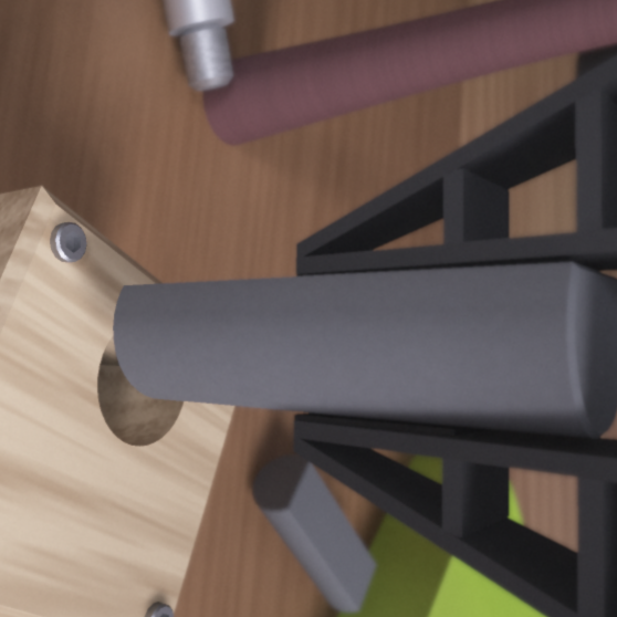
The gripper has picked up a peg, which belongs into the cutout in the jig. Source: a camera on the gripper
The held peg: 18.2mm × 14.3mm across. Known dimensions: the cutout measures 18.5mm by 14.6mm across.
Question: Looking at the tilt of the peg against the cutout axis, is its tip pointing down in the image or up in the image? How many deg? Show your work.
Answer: Tip at (161, 329)
50 mm back along its center line: (587, 331)
If it were straight, that would be at (587, 331)
The difference has a component of 0.0 px up in the image
At about 11.66 px/mm, that's 0.0 / 11.66 = 0.0 mm
Its back end leans asin(0.0 / 50) = 0° that way
Final answer: 0 deg

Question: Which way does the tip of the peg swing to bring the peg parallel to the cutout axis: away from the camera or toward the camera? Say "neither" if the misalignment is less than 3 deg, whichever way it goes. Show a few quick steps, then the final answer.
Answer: If it were straight, the peg would be seen about 47° from end-on
It's seen about 47° from end-on
Its back end leans 47 - 47 = 0°
Final answer: neither

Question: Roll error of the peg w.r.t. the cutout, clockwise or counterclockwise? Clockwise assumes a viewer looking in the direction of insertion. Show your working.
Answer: Across its tip, its midline runs from (159, 380) to (162, 278)
Matched to the cutout, that would run from (145, 375) to (176, 284)
So it's rolled about 25° counterclockwise
Final answer: Counterclockwise

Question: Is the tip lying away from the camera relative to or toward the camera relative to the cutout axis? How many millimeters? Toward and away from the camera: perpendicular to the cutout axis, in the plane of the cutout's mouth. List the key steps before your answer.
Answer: Tip at (161, 329), cutout at (144, 381)
Gap along the axis ≈ 8.8 mm
Pushed straight in, it lands at (115, 328)
Its miss has a component of 32.0 px toward the camera
Scale that way ≈ 5.04 px/mm
Offset = 32.0 / 5.04 = 6.3 mm
Final answer: Toward, 6.3 mm
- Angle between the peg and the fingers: 0 deg
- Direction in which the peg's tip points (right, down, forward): [-0.74, 0.02, 0.68]
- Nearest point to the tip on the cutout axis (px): (190, 384)
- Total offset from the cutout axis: 9.7 mm
